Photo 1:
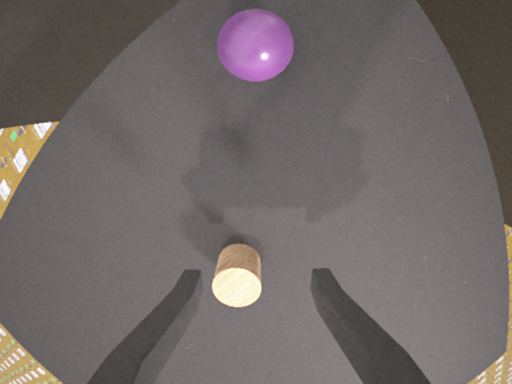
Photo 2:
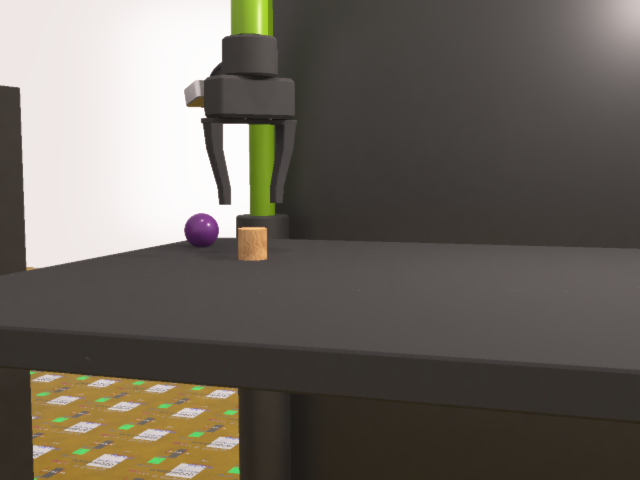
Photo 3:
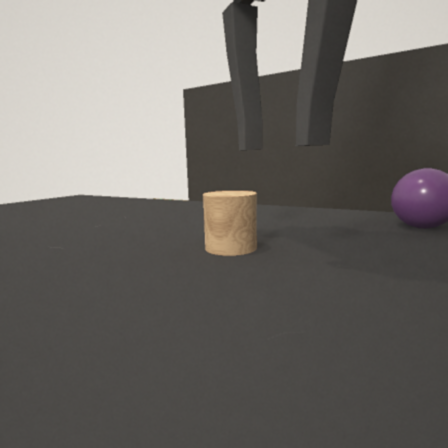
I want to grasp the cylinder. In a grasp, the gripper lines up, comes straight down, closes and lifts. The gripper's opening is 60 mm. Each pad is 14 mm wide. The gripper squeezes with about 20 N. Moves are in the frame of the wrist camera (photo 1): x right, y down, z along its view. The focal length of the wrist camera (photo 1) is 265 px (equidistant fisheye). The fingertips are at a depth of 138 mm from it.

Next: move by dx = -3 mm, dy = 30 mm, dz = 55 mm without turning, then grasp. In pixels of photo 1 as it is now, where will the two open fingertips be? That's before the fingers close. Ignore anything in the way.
(214, 293) and (291, 293)

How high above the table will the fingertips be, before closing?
17 mm

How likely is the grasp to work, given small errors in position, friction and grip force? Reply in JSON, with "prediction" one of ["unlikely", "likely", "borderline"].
{"prediction": "unlikely"}
